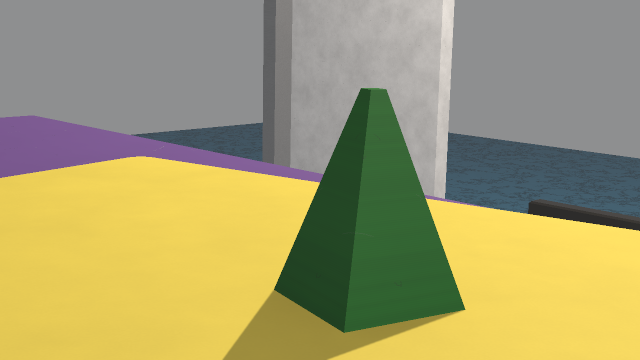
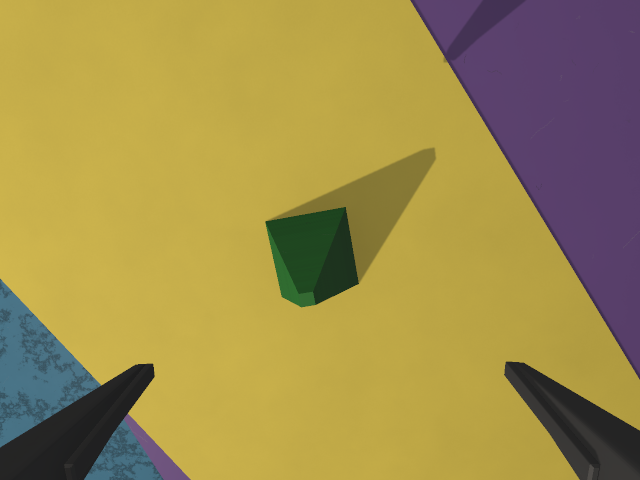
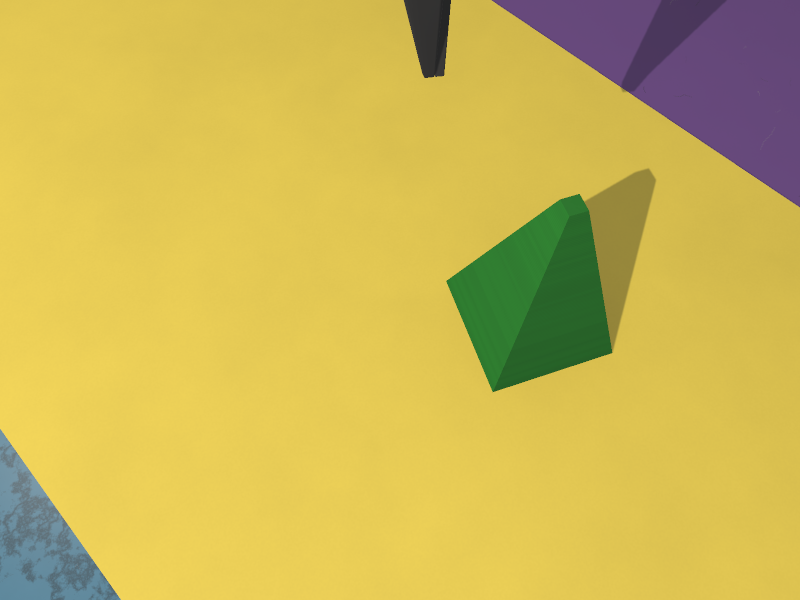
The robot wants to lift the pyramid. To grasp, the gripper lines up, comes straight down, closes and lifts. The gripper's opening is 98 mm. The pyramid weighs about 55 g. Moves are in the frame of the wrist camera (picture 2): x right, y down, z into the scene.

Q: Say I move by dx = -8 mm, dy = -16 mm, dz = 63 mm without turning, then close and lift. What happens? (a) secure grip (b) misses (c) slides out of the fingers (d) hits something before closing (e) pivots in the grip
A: a

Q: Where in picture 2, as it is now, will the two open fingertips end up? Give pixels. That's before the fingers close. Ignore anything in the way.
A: (195, 286) and (418, 284)
